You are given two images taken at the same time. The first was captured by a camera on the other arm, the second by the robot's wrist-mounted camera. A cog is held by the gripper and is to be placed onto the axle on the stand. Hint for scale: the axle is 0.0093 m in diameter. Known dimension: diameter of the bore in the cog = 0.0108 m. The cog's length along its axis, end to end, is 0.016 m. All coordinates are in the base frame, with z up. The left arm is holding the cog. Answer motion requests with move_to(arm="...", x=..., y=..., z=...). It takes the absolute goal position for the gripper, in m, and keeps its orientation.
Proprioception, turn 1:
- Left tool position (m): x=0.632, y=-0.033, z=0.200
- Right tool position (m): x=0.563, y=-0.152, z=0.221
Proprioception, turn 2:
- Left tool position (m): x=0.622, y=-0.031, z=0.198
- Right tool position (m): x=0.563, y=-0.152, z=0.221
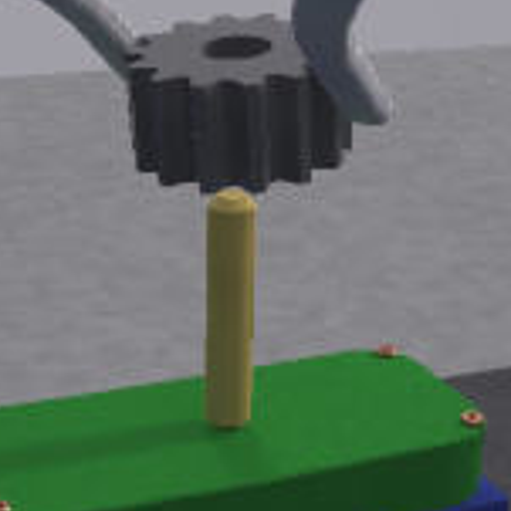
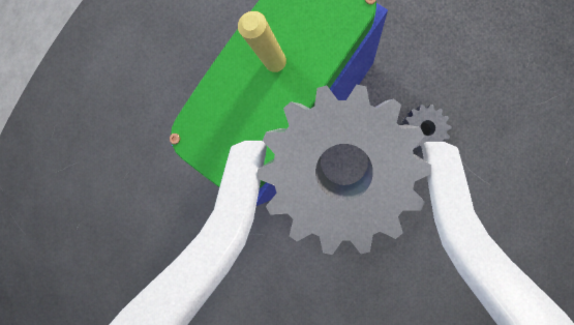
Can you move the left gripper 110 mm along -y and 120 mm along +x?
move_to(arm="left", x=0.742, y=-0.141, z=0.198)
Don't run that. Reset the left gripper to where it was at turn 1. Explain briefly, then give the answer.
Now at x=0.622, y=-0.031, z=0.198
Move by x=0.010, y=-0.002, z=0.002
x: 0.622 + 0.010 = 0.632
y: -0.031 - 0.002 = -0.033
z: 0.198 + 0.002 = 0.200
Final answer: move_to(arm="left", x=0.632, y=-0.033, z=0.200)
